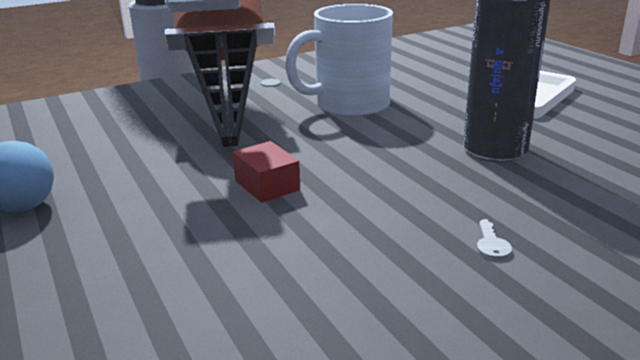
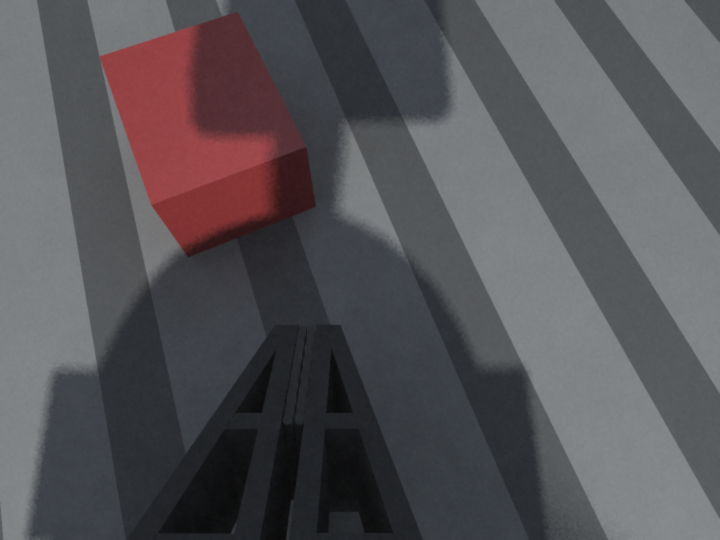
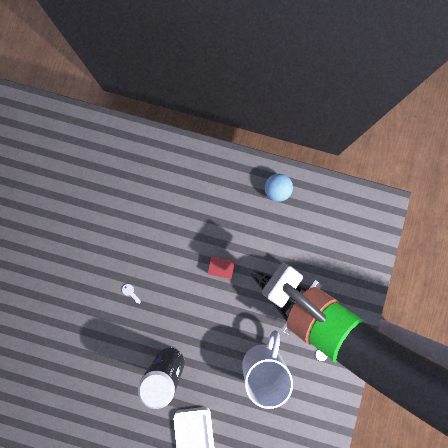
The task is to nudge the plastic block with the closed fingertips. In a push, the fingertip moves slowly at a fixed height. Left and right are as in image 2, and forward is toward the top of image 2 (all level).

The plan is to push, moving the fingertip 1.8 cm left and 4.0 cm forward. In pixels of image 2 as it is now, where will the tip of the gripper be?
(234, 185)

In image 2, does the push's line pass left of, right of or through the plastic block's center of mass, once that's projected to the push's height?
Through it

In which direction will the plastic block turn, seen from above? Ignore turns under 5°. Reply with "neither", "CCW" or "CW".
neither

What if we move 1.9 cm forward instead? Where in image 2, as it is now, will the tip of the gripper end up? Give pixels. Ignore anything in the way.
(313, 272)
